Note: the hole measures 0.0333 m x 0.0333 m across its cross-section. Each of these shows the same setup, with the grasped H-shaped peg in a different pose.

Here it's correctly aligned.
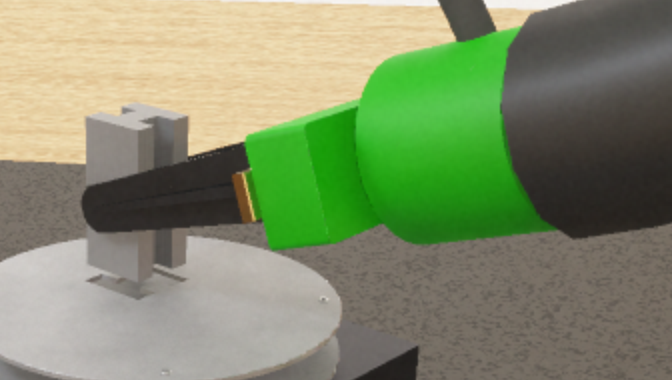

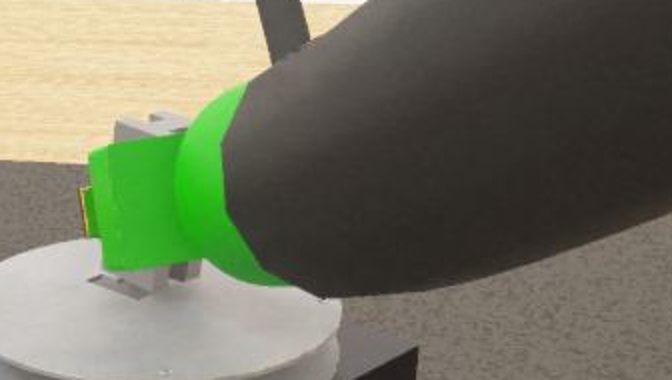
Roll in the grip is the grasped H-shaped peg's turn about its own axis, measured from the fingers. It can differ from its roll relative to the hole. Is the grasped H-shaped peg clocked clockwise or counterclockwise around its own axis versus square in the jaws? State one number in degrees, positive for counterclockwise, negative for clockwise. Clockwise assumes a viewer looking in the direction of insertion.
30

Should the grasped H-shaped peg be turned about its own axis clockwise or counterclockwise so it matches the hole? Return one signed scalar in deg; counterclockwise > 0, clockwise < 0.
-1

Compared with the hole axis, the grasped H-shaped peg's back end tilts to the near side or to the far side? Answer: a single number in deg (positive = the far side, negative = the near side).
0
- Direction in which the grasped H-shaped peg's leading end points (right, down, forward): [-0.09, 0.90, 0.42]

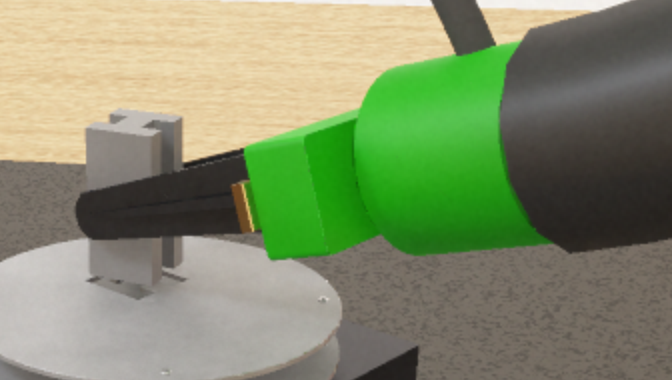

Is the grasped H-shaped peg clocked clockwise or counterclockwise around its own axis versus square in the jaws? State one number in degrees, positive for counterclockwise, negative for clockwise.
17

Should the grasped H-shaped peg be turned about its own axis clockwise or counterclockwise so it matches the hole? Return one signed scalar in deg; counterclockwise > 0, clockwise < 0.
-17

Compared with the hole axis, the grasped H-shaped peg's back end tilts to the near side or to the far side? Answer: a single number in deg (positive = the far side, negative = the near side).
-1
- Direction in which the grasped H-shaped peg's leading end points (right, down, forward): [0.03, 0.90, 0.44]

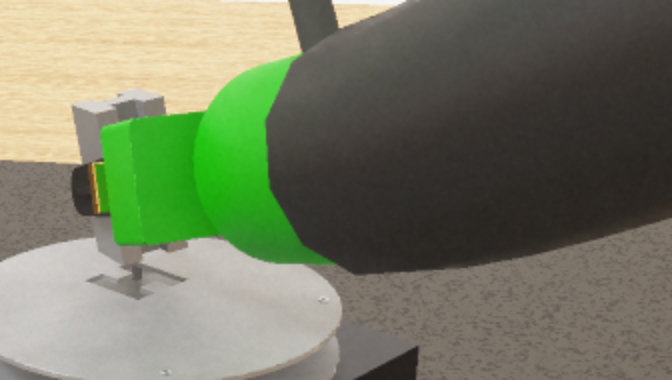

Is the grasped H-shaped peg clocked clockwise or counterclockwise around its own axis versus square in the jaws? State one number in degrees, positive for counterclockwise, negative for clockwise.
0

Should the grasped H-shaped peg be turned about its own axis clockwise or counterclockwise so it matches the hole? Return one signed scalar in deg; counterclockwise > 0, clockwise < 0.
24

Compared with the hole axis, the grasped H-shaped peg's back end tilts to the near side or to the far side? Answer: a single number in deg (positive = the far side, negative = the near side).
4
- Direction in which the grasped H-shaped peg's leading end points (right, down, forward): [0.18, 0.92, 0.35]

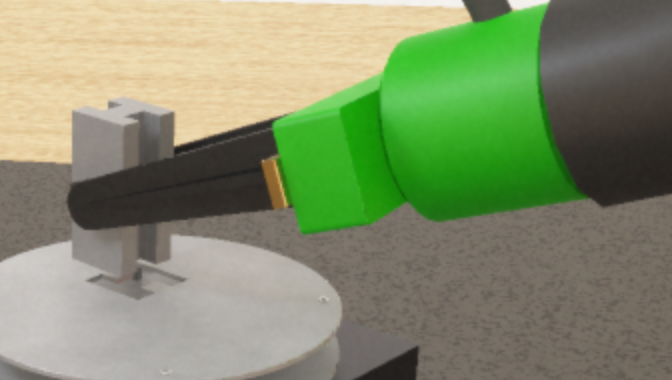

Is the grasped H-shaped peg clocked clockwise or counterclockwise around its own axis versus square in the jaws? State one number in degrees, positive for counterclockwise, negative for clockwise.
-10

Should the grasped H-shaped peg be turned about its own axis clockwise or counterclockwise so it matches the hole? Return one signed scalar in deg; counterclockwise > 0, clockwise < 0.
1

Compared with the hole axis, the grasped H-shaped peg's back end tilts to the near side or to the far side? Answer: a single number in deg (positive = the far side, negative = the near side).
-1
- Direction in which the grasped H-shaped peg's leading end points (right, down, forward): [-0.01, 0.90, 0.43]

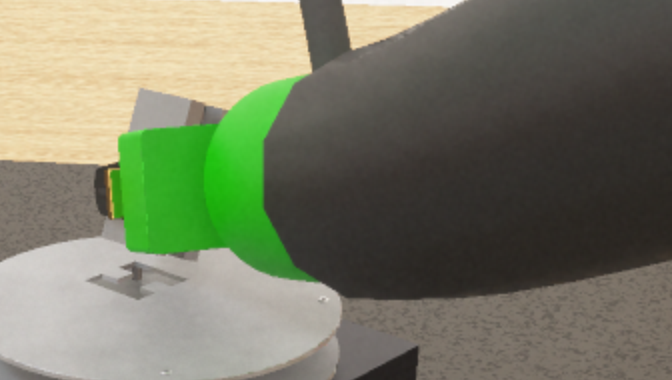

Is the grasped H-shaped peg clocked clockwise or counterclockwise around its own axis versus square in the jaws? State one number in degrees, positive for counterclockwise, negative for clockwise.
29

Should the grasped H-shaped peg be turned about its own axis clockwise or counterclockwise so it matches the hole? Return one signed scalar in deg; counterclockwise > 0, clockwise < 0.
2

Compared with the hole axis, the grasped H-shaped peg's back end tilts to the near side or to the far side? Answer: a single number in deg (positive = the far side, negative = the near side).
17
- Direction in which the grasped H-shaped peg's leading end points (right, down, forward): [-0.25, 0.96, 0.15]

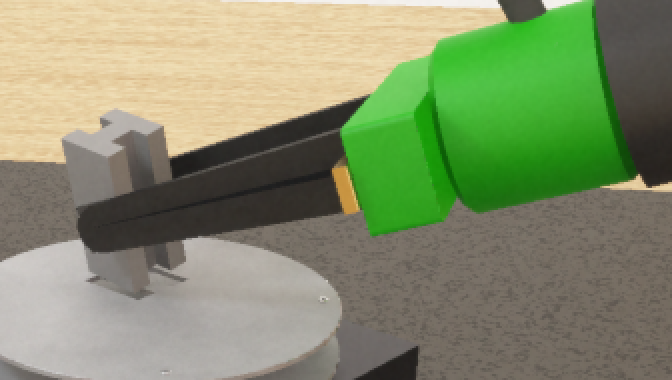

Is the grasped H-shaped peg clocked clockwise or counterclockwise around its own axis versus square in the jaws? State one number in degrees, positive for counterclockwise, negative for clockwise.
-30

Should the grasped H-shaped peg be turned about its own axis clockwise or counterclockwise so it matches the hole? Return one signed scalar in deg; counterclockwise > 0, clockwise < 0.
6

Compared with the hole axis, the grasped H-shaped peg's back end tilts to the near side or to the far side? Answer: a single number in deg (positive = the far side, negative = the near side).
-11
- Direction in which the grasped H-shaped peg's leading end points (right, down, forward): [0.18, 0.80, 0.57]

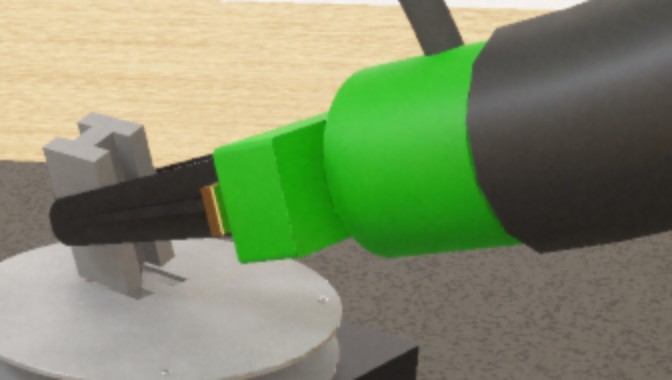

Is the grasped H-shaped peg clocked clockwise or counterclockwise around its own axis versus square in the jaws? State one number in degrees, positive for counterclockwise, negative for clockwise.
0

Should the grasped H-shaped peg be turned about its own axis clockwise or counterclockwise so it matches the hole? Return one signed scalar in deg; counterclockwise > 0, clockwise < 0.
0

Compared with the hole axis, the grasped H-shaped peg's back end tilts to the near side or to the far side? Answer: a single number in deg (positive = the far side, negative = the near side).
-13
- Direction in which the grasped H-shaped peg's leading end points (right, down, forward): [0.23, 0.78, 0.59]
